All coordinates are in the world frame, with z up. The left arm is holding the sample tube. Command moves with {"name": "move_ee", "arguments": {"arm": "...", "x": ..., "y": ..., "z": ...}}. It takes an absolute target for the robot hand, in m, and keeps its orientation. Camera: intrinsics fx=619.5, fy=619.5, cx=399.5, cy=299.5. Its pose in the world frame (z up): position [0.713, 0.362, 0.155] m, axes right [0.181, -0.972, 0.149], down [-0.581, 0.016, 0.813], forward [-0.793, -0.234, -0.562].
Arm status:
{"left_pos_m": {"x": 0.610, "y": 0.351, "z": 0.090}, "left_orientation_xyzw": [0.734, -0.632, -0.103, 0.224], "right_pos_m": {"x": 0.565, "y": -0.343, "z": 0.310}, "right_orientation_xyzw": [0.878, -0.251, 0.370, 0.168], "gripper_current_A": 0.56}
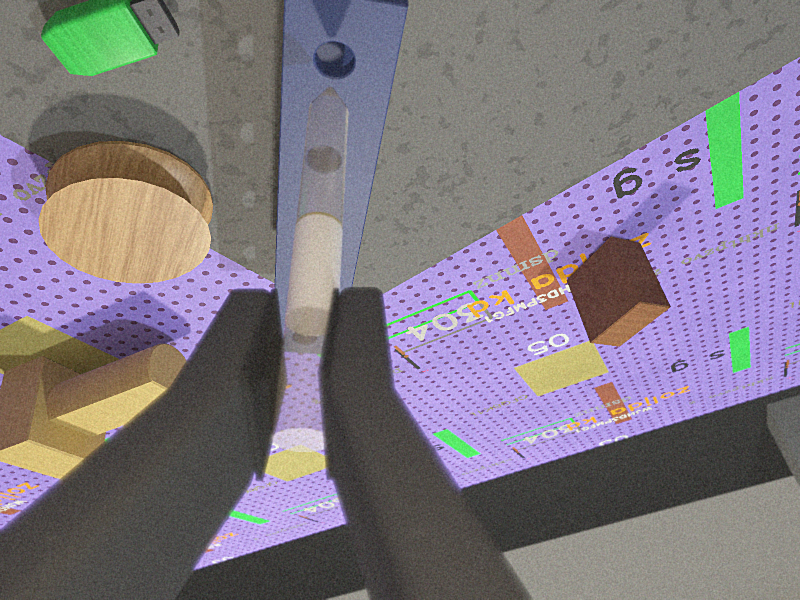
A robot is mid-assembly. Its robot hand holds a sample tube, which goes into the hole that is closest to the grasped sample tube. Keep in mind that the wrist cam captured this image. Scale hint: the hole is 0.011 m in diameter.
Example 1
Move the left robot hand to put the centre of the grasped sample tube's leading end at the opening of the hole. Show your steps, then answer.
Now at {"x": 0.610, "y": 0.351, "z": 0.090}
Move by {"x": 0.003, "y": -0.002, "z": -0.010}
x: 0.610 + 0.003 = 0.613
y: 0.351 - 0.002 = 0.349
z: 0.090 - 0.010 = 0.080
Answer: {"name": "move_ee", "arguments": {"arm": "left", "x": 0.613, "y": 0.349, "z": 0.080}}
